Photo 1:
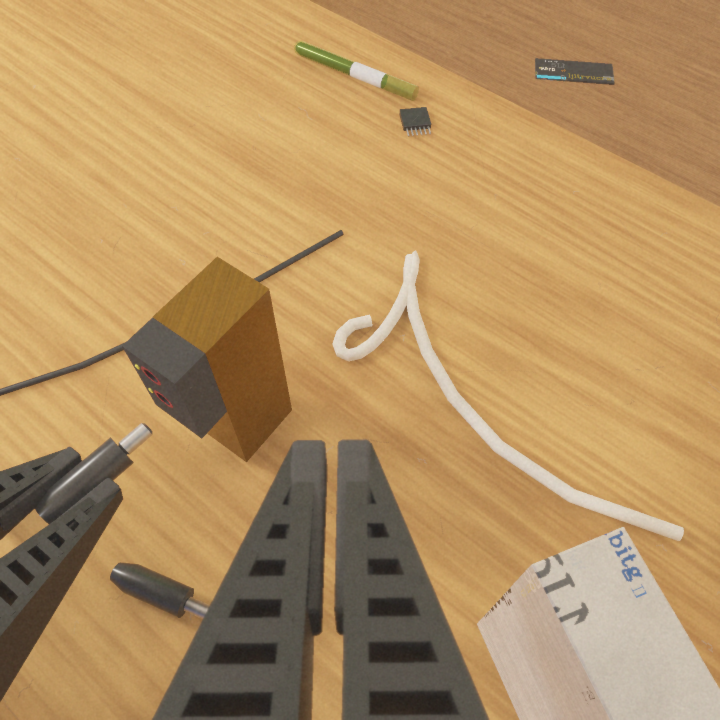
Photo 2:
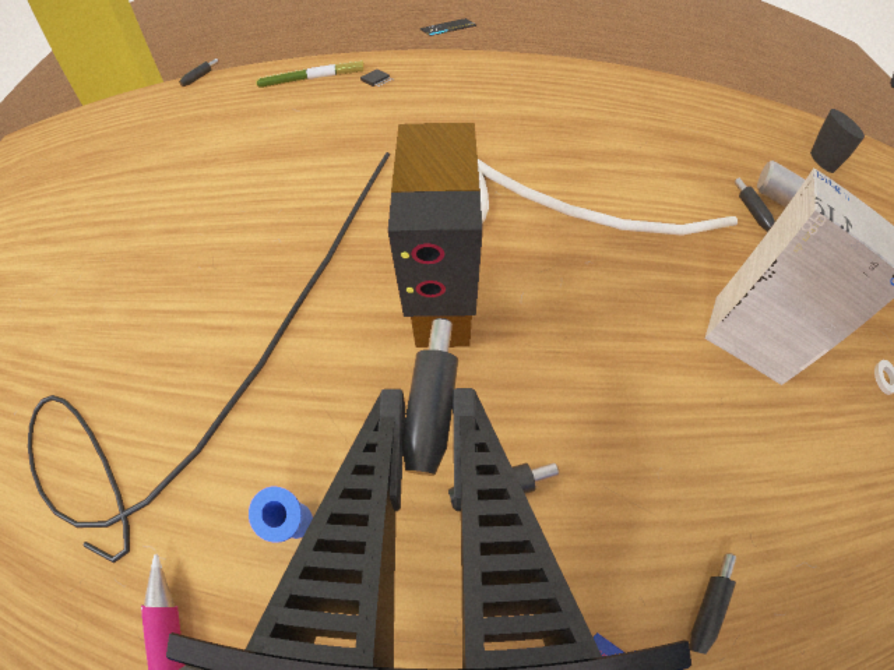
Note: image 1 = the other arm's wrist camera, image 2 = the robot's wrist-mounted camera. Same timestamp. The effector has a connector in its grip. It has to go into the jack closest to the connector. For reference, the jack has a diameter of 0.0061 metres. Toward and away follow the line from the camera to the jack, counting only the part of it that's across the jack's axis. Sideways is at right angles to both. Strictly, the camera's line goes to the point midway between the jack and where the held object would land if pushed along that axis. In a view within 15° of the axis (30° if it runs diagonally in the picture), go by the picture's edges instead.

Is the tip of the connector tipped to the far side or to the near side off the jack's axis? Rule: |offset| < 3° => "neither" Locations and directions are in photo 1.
near side

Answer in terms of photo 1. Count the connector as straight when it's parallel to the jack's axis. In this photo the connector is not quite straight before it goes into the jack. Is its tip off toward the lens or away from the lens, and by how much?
Toward the lens, 7°

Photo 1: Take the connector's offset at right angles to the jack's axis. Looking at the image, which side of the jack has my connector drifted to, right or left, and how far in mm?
Right, 3.1 mm

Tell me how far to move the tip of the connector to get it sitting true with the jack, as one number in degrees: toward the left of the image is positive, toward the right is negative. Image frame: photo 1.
5°
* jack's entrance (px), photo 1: (163, 399)
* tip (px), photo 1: (148, 427)
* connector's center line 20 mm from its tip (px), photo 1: (99, 469)
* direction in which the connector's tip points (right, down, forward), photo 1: [0.69, -0.65, 0.32]
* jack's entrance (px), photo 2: (430, 289)
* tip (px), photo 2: (442, 321)
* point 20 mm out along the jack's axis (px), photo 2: (429, 352)
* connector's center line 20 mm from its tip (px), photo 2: (432, 390)
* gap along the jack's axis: 10.5 mm
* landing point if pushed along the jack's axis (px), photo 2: (442, 289)
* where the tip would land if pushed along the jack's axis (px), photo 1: (170, 404)
